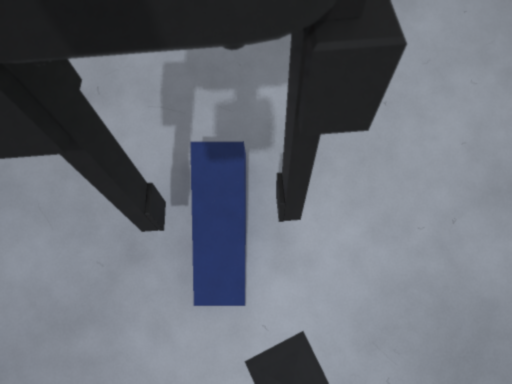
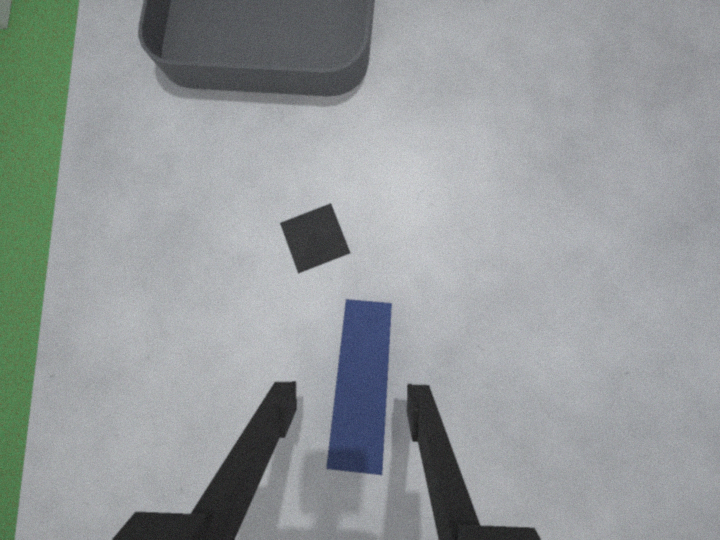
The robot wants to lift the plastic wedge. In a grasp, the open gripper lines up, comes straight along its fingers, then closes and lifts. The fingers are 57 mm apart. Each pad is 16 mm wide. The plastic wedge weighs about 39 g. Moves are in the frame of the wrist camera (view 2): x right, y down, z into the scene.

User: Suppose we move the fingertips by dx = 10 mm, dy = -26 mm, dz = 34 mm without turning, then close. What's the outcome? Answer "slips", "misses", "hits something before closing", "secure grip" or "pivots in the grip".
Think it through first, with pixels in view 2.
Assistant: Open fingertips: (323, 331) and (414, 333)
Their height above the table: 8 mm
Way in: clear.
The fingers overlap it by 6 mm from their tips.
Width at the pads: 30 mm
Once gripped, the pads press on it about 10° from head-on.
Weight: about 39 g
Center of mass: (360, 397)
The pads can hold that.
Answer: secure grip

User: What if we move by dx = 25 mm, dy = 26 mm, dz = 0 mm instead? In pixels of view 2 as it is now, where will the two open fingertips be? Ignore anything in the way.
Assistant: (344, 445) and (454, 448)

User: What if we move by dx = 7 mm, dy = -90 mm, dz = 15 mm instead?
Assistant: (313, 227) and (414, 227)

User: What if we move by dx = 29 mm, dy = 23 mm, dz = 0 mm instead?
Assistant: (352, 438) and (463, 441)

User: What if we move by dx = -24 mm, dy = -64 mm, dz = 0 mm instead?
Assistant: (251, 273) and (360, 274)

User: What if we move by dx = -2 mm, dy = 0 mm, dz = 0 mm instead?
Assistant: (293, 395) and (403, 397)

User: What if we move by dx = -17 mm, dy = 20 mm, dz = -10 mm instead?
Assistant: (257, 444) and (374, 448)
